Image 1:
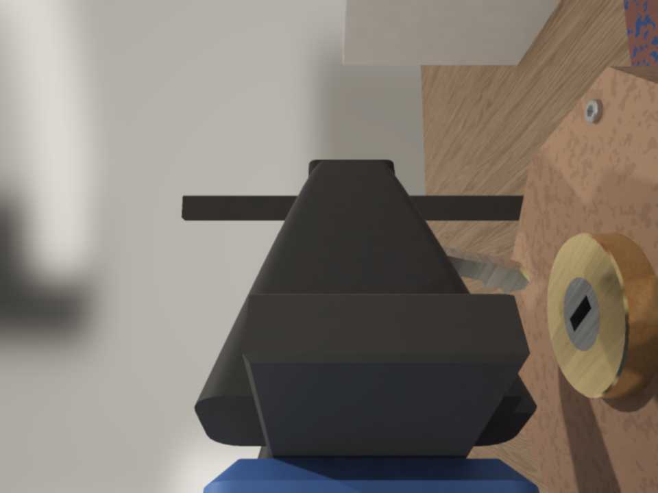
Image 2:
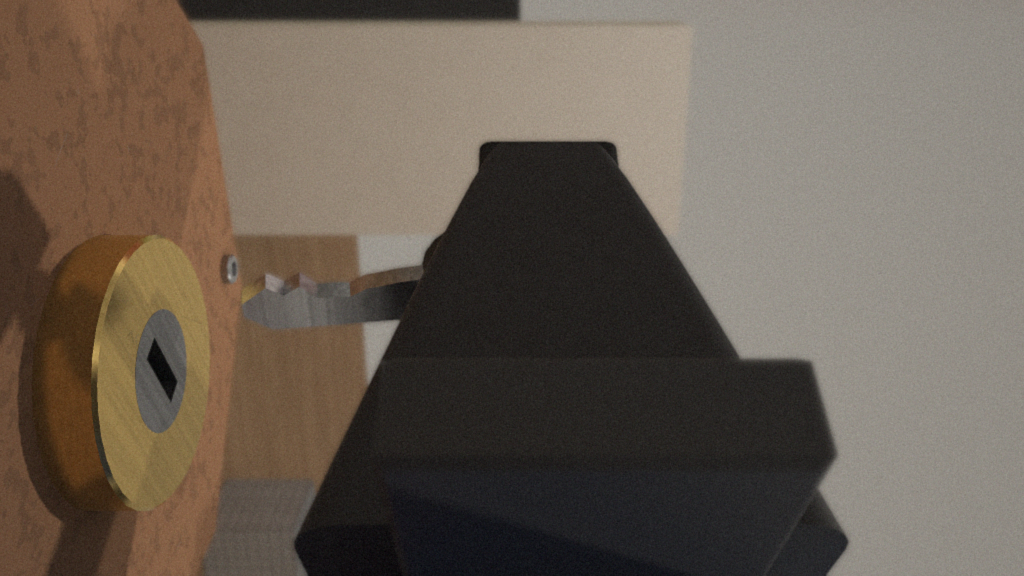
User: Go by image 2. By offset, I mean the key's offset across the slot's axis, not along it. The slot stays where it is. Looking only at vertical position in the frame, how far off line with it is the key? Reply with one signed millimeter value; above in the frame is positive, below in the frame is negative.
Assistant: +8 mm
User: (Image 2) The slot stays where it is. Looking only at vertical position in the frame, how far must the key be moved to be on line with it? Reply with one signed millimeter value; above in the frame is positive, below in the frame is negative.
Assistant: -8 mm
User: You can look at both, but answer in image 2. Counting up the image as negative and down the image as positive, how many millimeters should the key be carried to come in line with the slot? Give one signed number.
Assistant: +8 mm
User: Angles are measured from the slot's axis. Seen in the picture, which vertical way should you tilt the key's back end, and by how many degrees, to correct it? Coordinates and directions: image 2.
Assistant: Down, 4°
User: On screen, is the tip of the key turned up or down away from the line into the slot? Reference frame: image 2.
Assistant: down
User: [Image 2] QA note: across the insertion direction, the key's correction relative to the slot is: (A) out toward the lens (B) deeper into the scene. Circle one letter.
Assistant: A
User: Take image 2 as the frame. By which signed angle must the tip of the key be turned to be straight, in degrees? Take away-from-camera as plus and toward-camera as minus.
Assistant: +11°
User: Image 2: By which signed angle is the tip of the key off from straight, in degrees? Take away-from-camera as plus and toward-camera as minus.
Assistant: -11°
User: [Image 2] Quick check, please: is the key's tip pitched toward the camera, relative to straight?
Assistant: Yes
